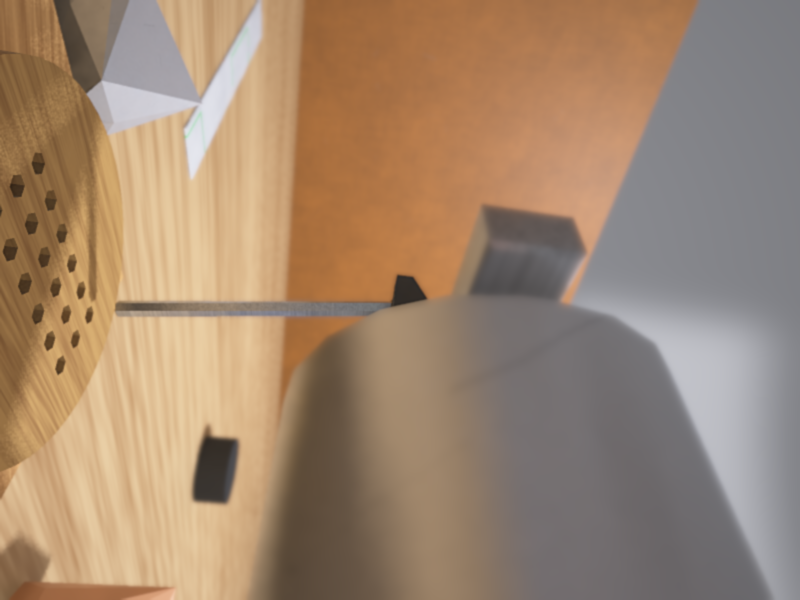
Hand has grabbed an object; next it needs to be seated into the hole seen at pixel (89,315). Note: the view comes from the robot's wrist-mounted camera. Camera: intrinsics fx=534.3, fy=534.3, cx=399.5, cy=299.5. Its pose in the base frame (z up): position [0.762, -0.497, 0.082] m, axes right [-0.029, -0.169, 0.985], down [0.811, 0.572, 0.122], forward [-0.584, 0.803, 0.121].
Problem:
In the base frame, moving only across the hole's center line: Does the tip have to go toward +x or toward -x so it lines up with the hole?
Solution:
+x
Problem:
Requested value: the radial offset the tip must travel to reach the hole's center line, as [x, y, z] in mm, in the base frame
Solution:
[2.7, -0.3, 0.0]
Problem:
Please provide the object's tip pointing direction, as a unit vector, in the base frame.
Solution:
[0.11, 0.05, -0.99]
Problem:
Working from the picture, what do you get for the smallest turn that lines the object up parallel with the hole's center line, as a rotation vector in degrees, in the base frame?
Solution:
[-3, 6, 0]
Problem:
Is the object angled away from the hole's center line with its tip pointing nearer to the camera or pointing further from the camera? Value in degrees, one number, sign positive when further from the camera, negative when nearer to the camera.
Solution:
-1
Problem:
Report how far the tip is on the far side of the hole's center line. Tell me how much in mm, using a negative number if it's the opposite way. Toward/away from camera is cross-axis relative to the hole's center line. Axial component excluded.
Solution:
+2
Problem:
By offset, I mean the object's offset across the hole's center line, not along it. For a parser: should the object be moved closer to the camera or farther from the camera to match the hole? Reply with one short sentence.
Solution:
It should be moved closer to the camera.
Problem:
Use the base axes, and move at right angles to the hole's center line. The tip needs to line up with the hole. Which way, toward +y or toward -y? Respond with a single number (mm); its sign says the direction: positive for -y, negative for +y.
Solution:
0
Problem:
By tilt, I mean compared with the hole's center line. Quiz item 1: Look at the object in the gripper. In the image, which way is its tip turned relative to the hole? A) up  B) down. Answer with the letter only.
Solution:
B
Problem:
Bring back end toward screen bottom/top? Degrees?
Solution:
Toward screen bottom, 7°
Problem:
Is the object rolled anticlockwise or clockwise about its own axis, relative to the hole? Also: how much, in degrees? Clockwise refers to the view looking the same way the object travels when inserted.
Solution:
Unclear from this view: somewhere between 7 deg clockwise and 21 deg anticlockwise. I'd look again from closer, or from another side.
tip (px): (117, 308)
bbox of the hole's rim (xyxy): [85, 306, 93, 323]
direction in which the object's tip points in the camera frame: [-0.99, 0.00, -0.14]
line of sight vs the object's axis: 70 deg
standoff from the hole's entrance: 5 mm
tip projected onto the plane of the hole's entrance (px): (94, 306)
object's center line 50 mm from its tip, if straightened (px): (335, 333)
